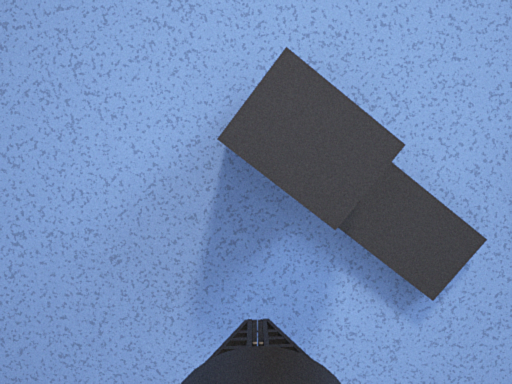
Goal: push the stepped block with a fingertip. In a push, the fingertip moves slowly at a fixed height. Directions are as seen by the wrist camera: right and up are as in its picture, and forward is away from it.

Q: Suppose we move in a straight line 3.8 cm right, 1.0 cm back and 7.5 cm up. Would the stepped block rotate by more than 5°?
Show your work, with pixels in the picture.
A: The push goes from [257, 325] to [347, 159].
In the picture, it goes mostly up.
The center of mass is at [324, 160]. Projected to the push's height, it's at [332, 162].
The push's line passes right of the center of mass.
Pushing up, right of the center of mass, turns it counterclockwise.
Answer: Yes

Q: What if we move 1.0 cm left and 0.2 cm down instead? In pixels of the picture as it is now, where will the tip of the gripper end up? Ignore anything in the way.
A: [235, 330]

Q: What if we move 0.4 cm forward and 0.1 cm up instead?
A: [257, 321]

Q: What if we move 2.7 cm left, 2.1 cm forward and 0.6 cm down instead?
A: [204, 322]
